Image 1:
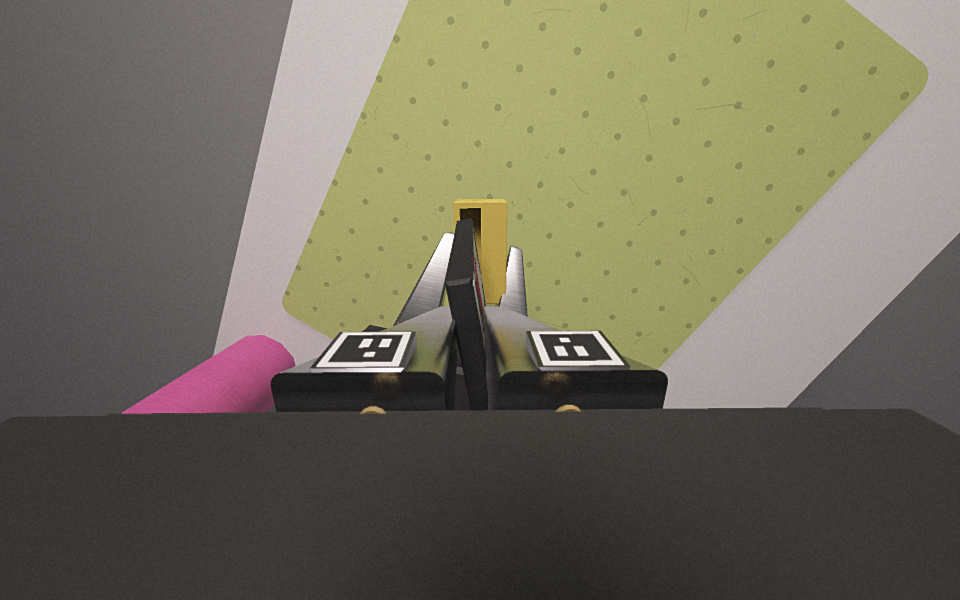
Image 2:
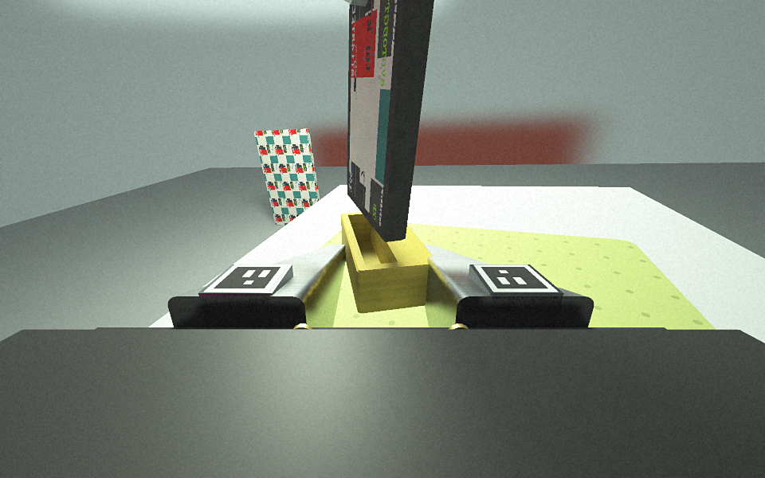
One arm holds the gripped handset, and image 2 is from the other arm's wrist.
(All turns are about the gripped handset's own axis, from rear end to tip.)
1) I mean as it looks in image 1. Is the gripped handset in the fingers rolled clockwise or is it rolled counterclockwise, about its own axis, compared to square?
counterclockwise

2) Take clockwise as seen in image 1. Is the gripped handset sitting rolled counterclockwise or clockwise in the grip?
counterclockwise

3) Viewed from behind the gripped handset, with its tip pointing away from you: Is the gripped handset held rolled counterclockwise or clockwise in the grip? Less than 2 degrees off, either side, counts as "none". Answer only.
counterclockwise

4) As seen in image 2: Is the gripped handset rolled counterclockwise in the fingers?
yes
